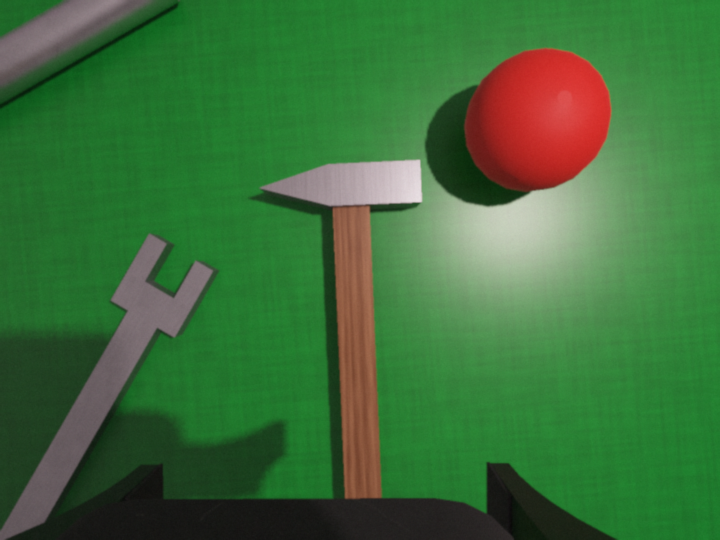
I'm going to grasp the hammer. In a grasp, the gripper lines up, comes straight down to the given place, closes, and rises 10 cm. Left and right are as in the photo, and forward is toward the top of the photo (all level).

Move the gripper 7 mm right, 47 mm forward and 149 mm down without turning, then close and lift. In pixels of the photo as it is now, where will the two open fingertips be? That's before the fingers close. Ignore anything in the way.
(289, 285) and (427, 284)

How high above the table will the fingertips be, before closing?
9 mm

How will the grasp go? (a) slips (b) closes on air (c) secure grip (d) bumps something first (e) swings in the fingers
c

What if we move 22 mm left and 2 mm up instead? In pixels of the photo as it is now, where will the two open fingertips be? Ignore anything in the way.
(70, 499) and (397, 498)

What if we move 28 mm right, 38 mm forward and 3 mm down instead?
(278, 343) and (593, 341)

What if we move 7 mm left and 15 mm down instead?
(160, 469) and (445, 468)

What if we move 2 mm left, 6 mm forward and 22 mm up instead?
(104, 520) and (507, 519)
